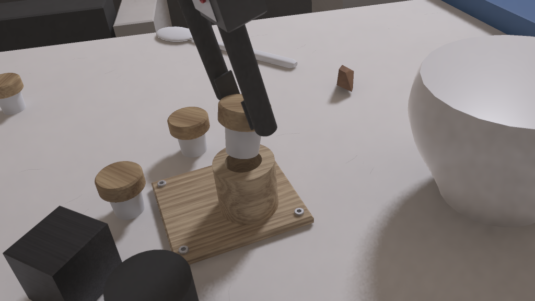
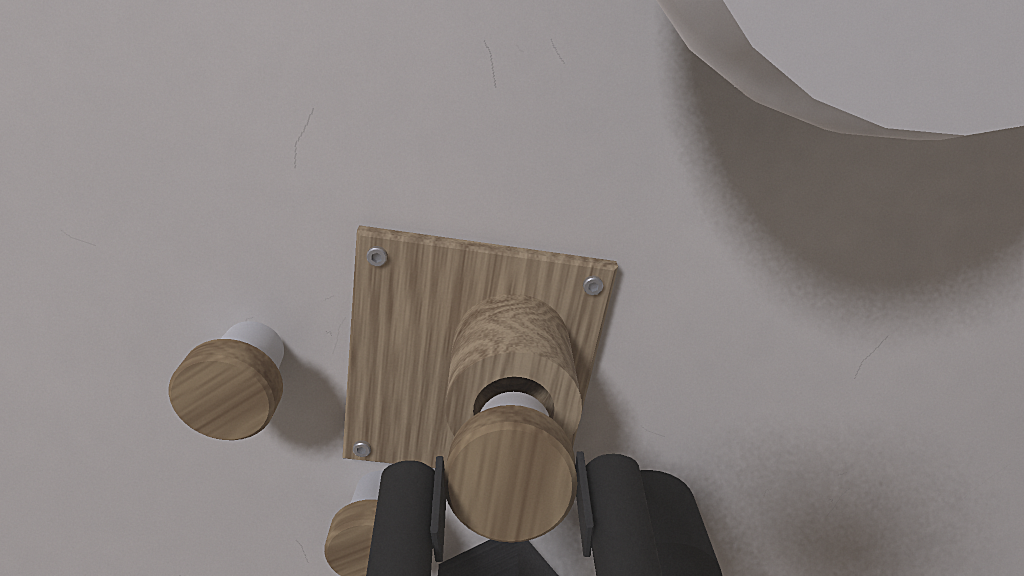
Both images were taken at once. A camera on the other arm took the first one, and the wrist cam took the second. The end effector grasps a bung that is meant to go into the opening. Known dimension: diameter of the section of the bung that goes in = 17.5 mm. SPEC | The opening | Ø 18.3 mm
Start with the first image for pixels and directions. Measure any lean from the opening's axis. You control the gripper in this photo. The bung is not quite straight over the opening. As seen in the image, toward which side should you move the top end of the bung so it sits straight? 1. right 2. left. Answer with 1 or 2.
2
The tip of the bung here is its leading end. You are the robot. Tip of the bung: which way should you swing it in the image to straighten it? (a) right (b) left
a
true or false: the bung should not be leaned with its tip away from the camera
false
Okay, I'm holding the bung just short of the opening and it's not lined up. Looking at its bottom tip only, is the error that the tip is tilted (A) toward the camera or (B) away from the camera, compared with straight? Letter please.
A
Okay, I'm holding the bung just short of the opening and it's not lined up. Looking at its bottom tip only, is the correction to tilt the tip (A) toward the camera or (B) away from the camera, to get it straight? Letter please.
B
